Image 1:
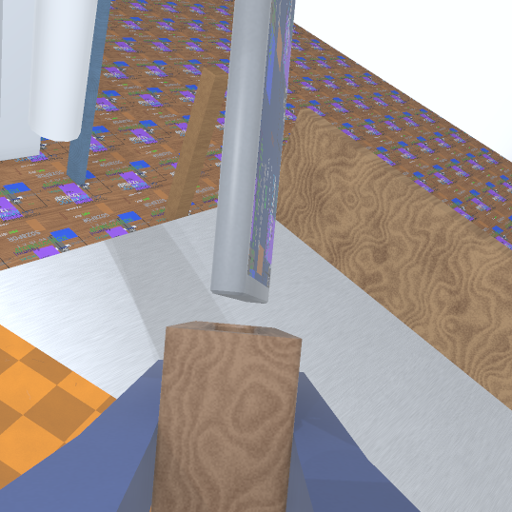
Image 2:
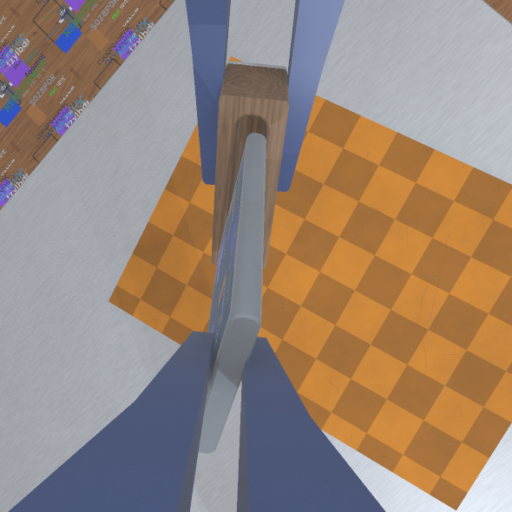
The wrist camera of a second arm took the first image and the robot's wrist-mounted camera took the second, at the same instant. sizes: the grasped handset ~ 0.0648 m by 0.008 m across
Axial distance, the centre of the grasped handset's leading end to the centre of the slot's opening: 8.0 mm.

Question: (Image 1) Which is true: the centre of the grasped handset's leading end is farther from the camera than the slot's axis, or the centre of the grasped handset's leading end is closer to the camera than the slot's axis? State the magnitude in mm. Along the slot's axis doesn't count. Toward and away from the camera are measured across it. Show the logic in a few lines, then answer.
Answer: Image 1: tip at (244, 299), slot at (234, 327)
Image 2: tip at (240, 202), slot at (245, 193)
Let g be the gap along the axis, d the offset away from image 1's camera, and s the offset to the right in image 1
s ≈ 2.0 mm
In image 1 it looks 8.0 mm out along the axis: 1.0 g + 0.03 d = 8.0
In image 2 it looks 4.0 mm out along the axis: 0.5 g + 0.87 d - 0.02 s = 4.0
Solving: g = 8.0 mm, d = 0.0 mm
So: 0.0 mm
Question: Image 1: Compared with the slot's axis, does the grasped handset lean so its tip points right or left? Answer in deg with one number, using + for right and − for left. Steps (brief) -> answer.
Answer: Tip at (244, 299)
50 mm back along its center line: (260, 116)
If it were straight, that would be at (260, 116)
The difference has a component of 0.0 px right
At about 3.67 px/mm, that's 0.0 / 3.67 = 0.0 mm
Its rear end leans asin(0.0 / 50) = 0° that way
So: 0
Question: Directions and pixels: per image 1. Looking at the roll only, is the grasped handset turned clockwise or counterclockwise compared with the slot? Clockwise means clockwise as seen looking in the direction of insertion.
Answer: clockwise
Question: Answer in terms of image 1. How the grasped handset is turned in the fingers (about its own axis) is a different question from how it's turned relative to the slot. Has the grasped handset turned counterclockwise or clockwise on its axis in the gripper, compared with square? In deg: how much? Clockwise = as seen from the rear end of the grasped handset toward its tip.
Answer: 8° clockwise
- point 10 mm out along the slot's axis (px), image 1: (237, 291)
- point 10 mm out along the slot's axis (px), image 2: (244, 204)
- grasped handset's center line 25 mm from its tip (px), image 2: (237, 234)
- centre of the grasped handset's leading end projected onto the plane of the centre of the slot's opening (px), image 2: (241, 193)
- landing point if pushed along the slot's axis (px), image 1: (241, 328)
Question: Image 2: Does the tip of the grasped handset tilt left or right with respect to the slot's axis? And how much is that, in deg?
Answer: 0°
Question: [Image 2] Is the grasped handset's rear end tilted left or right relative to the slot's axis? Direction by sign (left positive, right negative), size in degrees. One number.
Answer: 0
